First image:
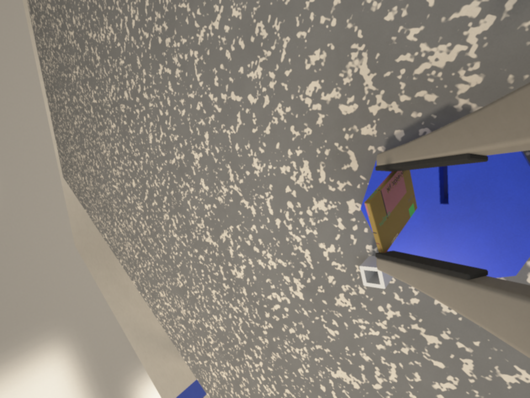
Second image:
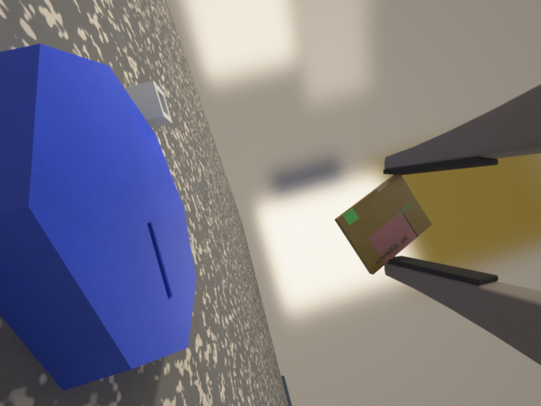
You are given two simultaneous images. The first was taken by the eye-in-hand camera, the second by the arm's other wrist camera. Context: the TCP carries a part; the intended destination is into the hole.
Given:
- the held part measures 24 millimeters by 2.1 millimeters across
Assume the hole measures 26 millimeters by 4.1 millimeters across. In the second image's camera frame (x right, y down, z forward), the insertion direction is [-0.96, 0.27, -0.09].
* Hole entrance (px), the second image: (160, 260)
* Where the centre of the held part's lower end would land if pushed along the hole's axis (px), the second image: (172, 301)
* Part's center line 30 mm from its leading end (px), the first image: (377, 226)
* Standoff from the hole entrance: 65.3 mm
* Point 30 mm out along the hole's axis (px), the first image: (432, 196)
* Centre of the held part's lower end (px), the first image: (410, 184)
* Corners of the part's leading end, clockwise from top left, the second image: (333, 219), (336, 219), (372, 275), (369, 274)
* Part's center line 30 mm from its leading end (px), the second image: (410, 201)
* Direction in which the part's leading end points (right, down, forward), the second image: [-0.80, 0.55, -0.23]

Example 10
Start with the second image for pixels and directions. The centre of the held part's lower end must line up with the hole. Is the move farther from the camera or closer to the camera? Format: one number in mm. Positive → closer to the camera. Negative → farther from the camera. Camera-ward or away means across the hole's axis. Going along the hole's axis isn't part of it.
+3.3

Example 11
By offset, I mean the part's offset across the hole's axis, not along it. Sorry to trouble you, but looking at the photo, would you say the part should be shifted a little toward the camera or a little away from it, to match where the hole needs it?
toward
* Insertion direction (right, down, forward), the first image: [0.67, -0.27, 0.69]
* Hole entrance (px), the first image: (443, 183)
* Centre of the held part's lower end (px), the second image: (353, 247)
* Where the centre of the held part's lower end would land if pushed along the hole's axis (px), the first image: (441, 159)

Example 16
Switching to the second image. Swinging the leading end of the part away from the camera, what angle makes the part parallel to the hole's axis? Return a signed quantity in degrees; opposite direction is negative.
+5

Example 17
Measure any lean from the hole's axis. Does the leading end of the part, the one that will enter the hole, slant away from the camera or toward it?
toward

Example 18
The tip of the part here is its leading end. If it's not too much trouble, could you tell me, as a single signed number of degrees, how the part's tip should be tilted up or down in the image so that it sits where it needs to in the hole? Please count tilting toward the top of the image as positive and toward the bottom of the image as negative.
+20°

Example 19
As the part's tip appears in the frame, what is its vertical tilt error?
Tip tilted down
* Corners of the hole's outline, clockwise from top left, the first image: (438, 162), (447, 161), (448, 203), (440, 203)

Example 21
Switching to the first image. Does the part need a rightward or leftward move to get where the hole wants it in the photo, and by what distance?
Rightward, 4.1 mm

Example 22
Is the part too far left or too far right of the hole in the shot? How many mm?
Left, 4.1 mm

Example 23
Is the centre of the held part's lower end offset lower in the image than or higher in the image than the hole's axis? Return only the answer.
Higher

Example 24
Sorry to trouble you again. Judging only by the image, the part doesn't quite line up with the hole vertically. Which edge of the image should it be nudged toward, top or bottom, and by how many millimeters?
Bottom, 14.1 mm
